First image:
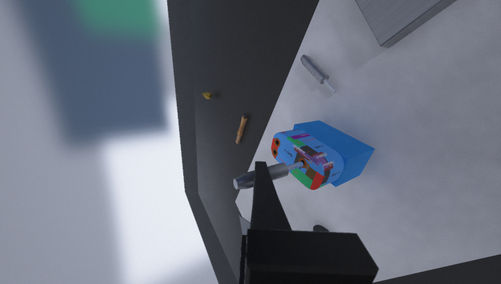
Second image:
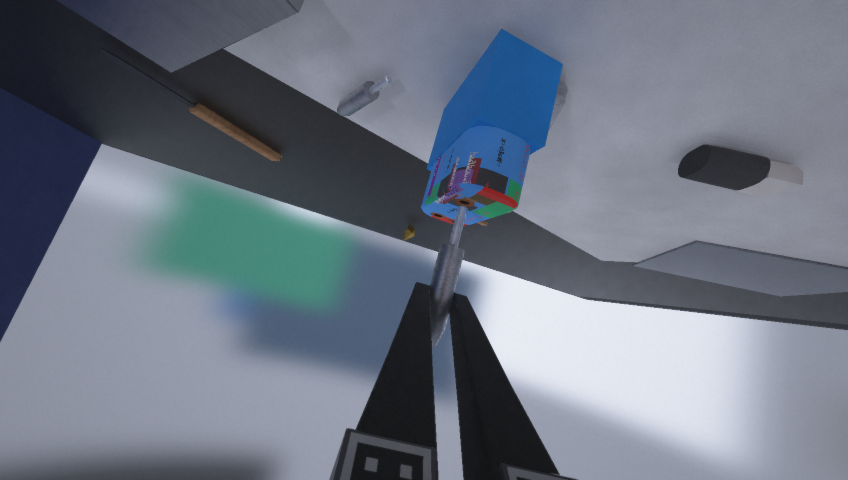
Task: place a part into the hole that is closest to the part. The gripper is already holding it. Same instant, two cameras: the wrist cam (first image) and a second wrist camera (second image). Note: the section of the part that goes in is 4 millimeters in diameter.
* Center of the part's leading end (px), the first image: (302, 163)
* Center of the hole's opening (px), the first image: (302, 162)
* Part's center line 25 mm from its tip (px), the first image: (276, 171)
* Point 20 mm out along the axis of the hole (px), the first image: (283, 168)
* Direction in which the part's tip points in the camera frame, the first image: [0.87, -0.16, 0.47]
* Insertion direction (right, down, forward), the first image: [0.85, -0.17, 0.50]
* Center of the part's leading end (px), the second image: (463, 206)
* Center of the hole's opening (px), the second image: (464, 202)
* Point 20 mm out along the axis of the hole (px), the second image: (452, 247)
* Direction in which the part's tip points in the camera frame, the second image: [0.26, -0.95, 0.14]
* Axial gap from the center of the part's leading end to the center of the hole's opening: 2.4 mm
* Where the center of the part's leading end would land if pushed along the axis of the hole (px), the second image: (464, 201)
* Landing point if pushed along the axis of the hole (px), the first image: (304, 163)
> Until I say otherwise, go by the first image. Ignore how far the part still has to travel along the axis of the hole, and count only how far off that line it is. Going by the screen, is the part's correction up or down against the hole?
The correction is up on the screen.
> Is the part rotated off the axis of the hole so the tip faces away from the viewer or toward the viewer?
Toward
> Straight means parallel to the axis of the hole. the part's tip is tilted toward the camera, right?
yes
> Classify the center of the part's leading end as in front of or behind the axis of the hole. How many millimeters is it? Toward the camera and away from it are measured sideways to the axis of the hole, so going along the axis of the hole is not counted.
1.5 mm in front
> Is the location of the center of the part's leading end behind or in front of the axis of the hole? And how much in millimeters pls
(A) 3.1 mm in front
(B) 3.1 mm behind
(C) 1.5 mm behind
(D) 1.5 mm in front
D
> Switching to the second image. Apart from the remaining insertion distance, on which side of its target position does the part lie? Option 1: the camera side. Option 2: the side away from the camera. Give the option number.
1
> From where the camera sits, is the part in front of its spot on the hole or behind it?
in front
